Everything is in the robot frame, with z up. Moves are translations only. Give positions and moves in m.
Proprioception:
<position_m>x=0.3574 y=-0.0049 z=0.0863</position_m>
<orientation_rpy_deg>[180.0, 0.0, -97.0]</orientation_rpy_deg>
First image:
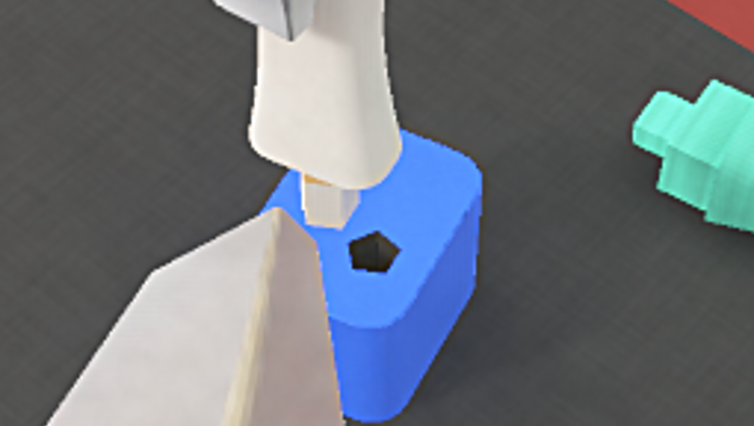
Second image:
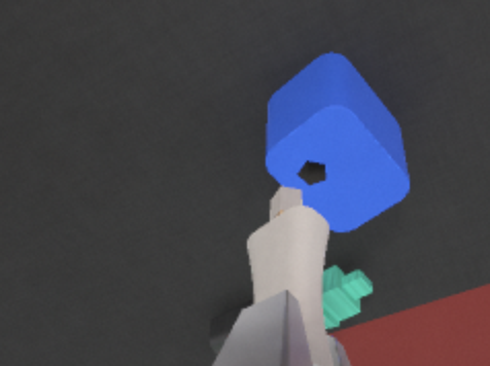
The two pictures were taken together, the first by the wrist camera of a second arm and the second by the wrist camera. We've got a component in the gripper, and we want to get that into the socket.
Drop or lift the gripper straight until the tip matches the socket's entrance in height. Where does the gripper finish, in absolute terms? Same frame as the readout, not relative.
x=0.3574 y=-0.0049 z=0.0648
